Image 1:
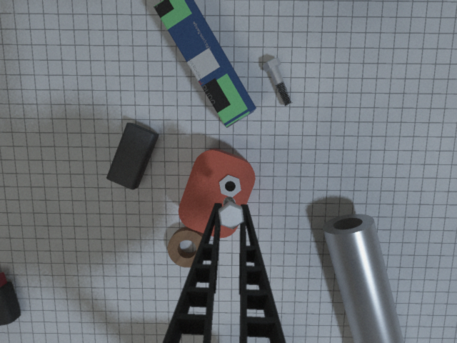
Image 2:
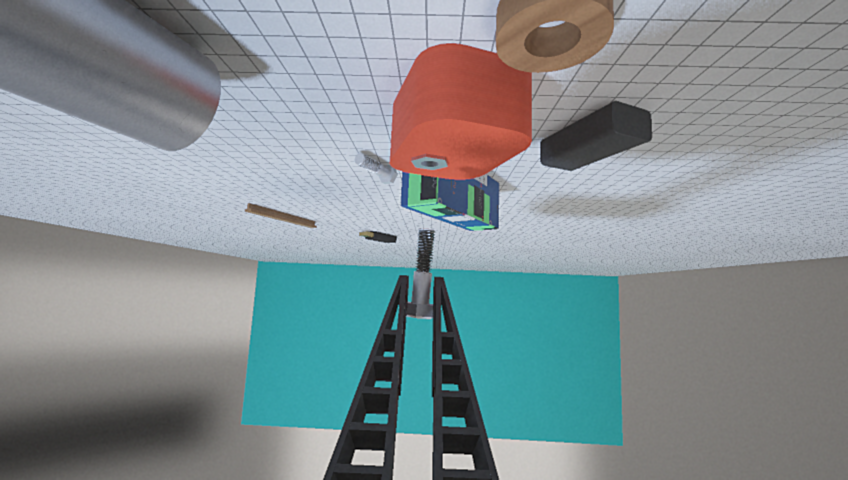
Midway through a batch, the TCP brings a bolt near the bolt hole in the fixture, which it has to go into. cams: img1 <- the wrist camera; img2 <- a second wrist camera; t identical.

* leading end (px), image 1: (229, 202)
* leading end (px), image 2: (426, 229)
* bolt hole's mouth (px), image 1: (230, 186)

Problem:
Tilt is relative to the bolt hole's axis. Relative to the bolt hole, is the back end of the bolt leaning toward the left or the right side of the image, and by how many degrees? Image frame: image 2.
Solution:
Toward the left side, 2.7 degrees
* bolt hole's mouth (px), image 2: (429, 163)
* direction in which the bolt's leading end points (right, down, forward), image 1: [-0.04, -0.12, 0.99]
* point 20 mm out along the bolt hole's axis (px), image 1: (229, 193)

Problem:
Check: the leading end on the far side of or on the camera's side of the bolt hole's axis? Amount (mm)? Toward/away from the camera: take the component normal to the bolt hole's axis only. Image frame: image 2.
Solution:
3.6 mm to the camera's side

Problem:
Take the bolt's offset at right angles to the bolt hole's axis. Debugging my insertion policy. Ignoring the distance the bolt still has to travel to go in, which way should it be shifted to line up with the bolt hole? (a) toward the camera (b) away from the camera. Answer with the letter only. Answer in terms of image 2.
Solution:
b
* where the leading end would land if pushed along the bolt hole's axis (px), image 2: (429, 160)
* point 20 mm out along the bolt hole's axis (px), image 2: (427, 220)
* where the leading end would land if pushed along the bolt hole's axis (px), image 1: (229, 192)
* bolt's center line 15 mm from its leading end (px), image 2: (422, 275)

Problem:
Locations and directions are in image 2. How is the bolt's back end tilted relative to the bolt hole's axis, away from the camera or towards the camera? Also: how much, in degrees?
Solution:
1.9 deg away

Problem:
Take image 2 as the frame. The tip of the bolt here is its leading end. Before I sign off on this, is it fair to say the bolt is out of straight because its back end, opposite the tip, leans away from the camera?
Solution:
Yes
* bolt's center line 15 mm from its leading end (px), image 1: (230, 209)
